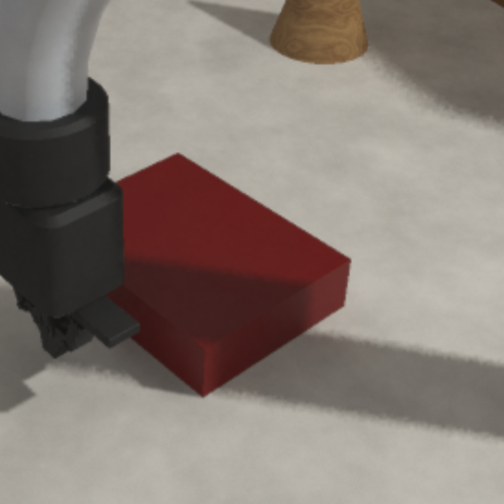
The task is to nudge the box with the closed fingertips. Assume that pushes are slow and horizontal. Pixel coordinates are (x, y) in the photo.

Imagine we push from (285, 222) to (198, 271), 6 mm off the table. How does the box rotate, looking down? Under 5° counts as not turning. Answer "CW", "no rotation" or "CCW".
no rotation
